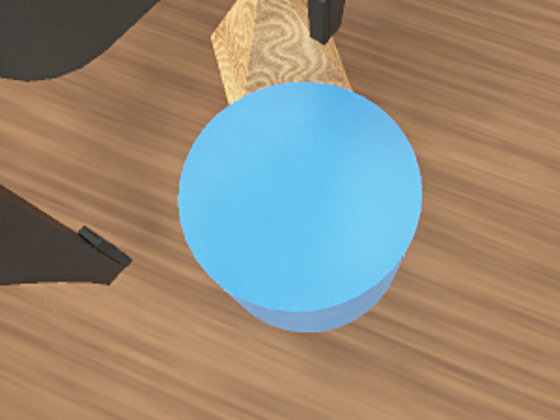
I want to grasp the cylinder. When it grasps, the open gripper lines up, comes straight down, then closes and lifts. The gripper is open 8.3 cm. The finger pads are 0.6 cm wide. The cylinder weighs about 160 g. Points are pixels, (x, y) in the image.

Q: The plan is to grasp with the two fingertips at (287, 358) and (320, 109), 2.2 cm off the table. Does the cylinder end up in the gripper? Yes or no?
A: Yes
